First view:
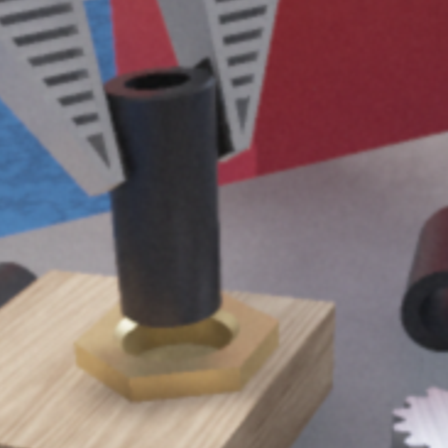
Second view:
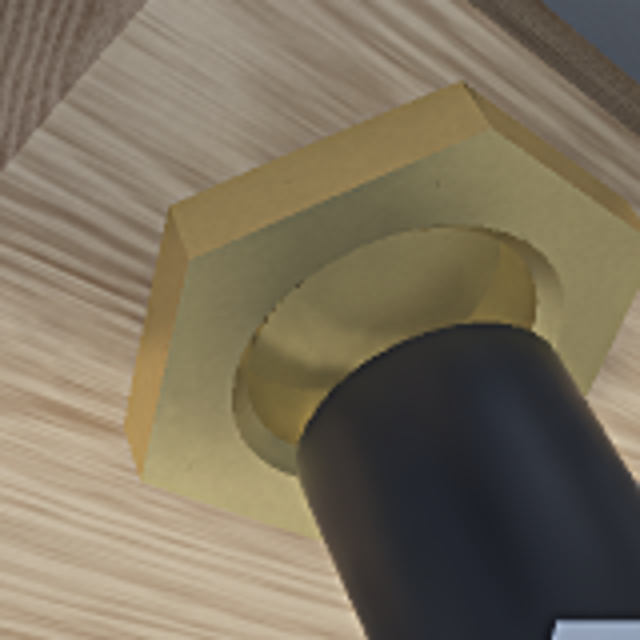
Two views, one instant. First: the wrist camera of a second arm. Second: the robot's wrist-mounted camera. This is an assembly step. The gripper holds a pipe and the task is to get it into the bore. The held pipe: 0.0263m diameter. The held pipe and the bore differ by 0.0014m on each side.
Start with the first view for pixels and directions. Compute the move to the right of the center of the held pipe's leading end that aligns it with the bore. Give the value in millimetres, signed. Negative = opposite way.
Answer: 0.9
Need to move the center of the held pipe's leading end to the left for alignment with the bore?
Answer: no
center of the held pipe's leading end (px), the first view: (170, 305)
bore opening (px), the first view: (176, 331)
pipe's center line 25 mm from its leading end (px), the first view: (164, 209)
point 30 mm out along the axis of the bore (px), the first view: (169, 218)
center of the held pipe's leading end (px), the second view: (433, 428)
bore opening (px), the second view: (403, 363)
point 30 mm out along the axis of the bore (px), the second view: (537, 620)
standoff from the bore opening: 7.5 mm
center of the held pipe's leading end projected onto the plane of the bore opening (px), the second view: (403, 370)
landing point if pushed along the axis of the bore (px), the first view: (172, 332)
